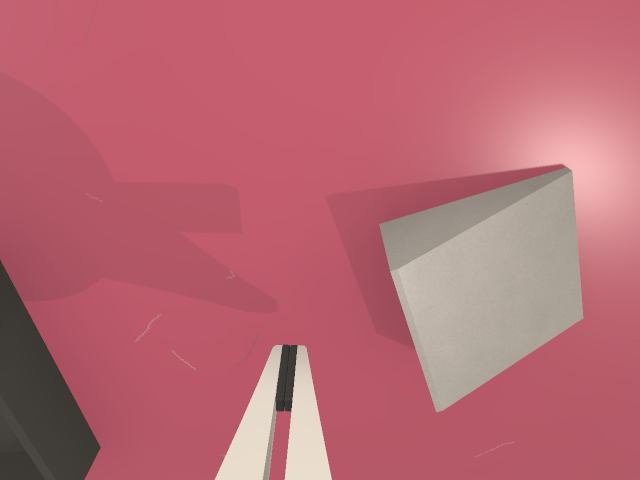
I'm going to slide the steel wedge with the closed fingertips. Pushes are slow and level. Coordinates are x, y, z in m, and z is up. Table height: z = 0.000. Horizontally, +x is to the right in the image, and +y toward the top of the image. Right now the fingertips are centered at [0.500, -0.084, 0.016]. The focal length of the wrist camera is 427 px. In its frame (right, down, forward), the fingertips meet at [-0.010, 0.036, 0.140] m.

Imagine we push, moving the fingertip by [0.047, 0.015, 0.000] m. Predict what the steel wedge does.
It slides along with almost no turn.

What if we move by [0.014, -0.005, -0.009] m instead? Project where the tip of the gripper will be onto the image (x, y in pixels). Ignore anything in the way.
[332, 344]
